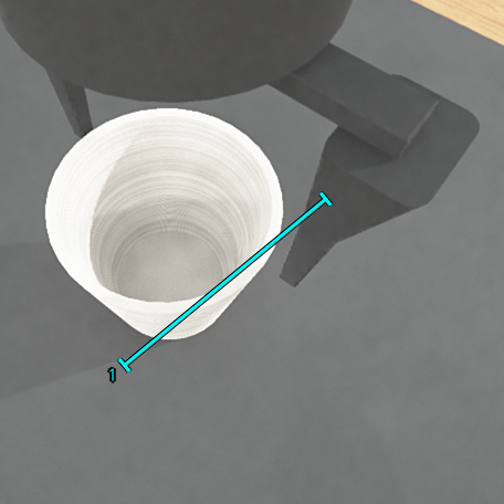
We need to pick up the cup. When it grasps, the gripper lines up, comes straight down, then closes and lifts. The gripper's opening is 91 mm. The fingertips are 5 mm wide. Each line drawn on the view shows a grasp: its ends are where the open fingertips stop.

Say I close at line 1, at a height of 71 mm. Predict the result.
It slips out as the fingers close.
